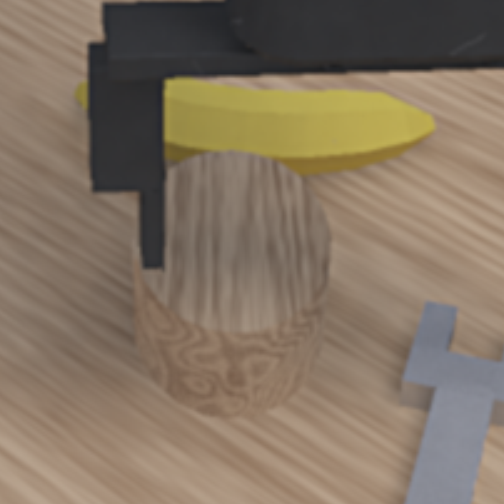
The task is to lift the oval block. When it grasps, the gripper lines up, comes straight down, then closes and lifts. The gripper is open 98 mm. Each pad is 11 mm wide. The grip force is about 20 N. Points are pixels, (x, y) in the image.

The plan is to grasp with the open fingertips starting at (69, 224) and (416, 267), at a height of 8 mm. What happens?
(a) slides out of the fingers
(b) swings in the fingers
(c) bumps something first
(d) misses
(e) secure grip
e
